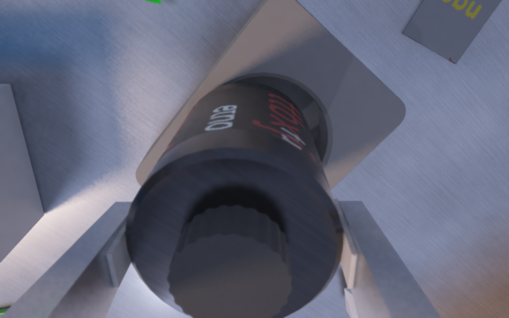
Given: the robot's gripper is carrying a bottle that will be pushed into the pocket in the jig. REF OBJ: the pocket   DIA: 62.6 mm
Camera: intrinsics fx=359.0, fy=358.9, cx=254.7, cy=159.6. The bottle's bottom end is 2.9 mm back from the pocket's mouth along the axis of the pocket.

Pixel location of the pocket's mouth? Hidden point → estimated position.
(262, 143)
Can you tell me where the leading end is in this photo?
(246, 144)
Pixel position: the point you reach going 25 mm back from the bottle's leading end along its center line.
(243, 168)
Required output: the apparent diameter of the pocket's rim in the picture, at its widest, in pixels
132 px
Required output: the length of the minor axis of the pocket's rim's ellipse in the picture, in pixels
122 px
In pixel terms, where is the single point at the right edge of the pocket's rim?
(328, 141)
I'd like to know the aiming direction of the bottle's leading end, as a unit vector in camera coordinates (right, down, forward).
[0.02, -0.41, 0.91]
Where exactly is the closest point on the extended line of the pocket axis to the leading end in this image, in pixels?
(262, 145)
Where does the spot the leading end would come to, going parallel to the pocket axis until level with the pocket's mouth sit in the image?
(246, 142)
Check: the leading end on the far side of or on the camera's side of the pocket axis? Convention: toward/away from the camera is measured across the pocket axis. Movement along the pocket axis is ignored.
Camera's side
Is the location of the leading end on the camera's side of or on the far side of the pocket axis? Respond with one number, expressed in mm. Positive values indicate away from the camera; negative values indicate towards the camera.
-0.9
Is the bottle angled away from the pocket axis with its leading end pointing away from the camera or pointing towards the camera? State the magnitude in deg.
Away, 1 deg
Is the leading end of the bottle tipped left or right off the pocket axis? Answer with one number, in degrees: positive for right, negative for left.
2
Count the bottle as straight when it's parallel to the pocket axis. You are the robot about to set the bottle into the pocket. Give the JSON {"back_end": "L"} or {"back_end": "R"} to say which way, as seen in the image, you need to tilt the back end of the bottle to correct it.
{"back_end": "R"}
